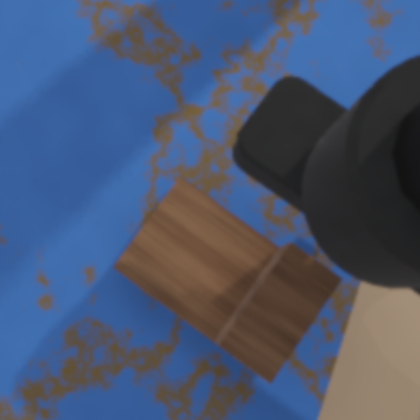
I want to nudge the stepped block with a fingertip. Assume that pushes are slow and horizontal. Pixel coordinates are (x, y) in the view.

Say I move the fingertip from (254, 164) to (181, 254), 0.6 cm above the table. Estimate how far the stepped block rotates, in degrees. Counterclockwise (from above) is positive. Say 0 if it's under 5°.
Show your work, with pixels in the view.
In the view, it goes mostly down.
The center of mass is at (245, 291).
The push's line passes left of the center of mass.
Pushing down, left of the center of mass, turns it counterclockwise.
Answer: 34
